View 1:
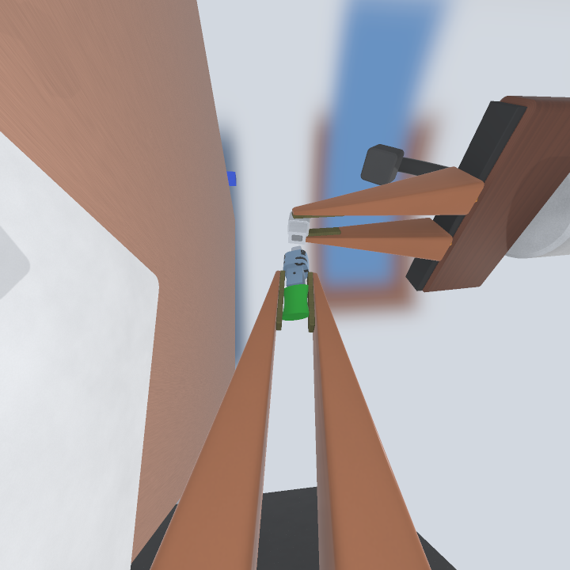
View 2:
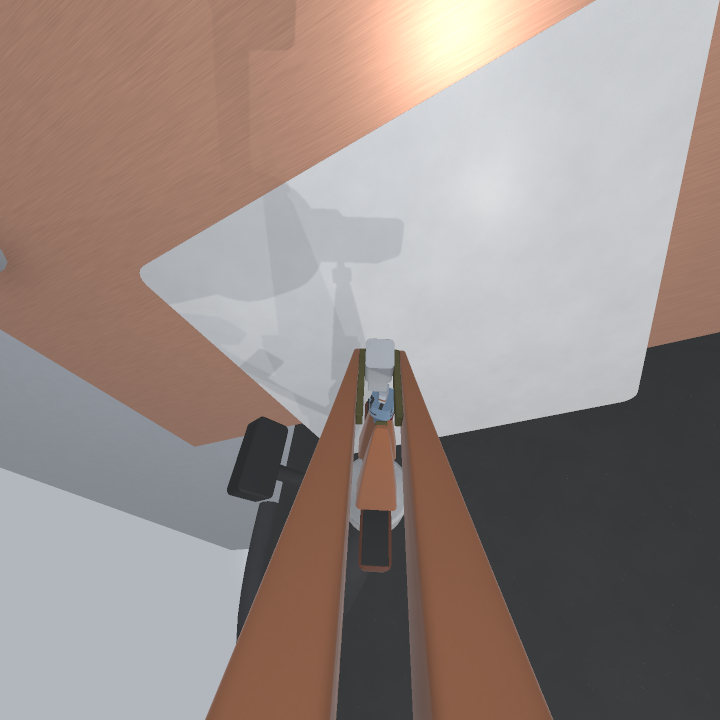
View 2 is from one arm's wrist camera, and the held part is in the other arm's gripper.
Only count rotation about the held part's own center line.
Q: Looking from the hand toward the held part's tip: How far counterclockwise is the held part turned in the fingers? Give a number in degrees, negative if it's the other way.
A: 18
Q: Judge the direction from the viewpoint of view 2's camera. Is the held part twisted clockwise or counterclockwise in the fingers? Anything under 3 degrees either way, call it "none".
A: Clockwise
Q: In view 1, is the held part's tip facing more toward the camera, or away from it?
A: Away
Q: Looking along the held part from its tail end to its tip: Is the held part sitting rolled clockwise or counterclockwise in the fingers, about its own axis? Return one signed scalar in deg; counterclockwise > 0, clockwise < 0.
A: 18
